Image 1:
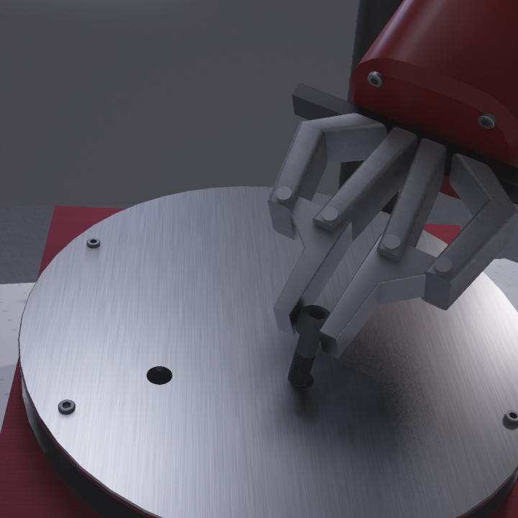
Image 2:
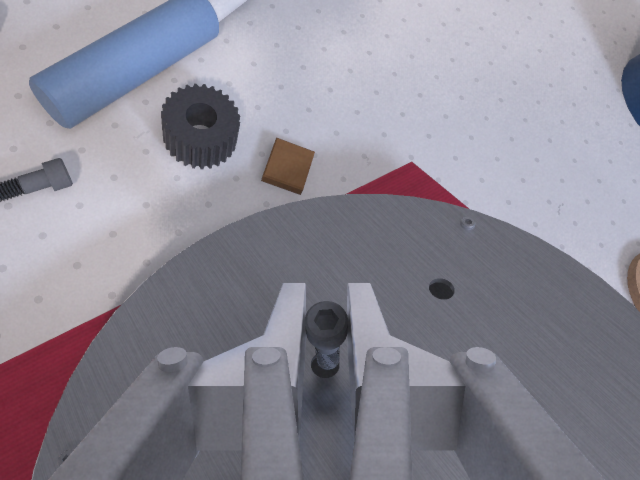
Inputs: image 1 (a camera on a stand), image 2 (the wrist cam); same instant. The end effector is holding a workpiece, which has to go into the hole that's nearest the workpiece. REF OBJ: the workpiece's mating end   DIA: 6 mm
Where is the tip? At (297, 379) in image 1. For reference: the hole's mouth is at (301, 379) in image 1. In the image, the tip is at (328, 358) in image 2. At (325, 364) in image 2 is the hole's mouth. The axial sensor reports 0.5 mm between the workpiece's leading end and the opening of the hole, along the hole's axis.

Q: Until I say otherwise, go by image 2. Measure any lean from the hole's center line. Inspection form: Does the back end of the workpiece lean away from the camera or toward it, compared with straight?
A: The back end leans 7° toward the camera.
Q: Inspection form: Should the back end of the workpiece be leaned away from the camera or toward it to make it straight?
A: The back end should be leaned 7° away from the camera.
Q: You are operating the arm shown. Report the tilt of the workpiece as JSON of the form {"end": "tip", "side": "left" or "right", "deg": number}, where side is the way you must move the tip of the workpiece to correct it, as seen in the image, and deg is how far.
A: {"end": "tip", "side": "left", "deg": 2}
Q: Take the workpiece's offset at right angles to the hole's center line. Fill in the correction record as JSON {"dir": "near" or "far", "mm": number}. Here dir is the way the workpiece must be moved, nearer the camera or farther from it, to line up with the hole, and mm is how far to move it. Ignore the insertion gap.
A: {"dir": "near", "mm": 1}
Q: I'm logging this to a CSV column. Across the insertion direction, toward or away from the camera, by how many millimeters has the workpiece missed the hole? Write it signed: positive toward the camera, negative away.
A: -1
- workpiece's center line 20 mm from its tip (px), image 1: (313, 324)
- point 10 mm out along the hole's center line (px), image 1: (306, 354)
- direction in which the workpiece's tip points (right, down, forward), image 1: [-0.20, 0.83, 0.53]
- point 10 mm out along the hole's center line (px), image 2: (326, 345)
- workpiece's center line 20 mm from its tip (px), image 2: (326, 326)
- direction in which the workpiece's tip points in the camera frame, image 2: [0.02, 0.55, 0.84]
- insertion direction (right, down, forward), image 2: [-0.03, 0.64, 0.76]
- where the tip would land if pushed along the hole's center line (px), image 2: (327, 359)
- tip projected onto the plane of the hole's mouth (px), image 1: (297, 380)
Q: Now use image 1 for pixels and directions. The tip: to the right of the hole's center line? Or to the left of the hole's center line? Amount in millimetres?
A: left, 1 mm
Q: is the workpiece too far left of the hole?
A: yes
